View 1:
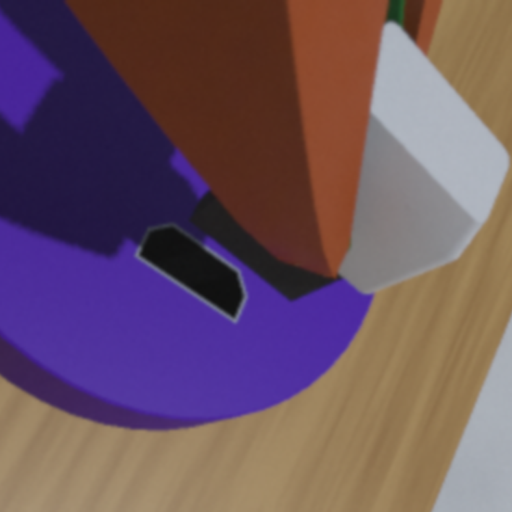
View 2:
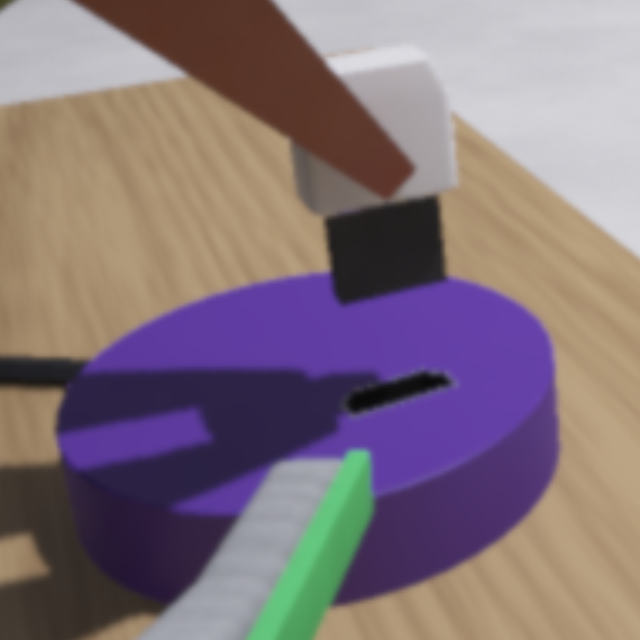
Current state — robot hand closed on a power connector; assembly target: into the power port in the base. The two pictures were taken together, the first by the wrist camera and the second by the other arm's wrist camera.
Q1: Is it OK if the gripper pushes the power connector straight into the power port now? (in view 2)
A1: No. Turn the power connector 3° anticlockwise, as seen from its tail end. Move the power connector 0.6 mm to the left and 2.8 mm away from the viewer. Then push it straight in.
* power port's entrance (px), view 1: (197, 269)
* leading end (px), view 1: (251, 243)
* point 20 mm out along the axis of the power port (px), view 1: (254, 232)
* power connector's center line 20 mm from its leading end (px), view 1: (330, 194)
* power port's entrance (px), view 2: (396, 390)
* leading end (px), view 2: (388, 285)
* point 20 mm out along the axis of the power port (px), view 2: (385, 289)
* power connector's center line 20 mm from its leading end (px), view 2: (375, 175)
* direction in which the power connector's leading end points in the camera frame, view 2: [0.03, 0.93, 0.38]
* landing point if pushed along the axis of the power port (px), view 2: (401, 397)
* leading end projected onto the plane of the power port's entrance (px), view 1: (189, 281)
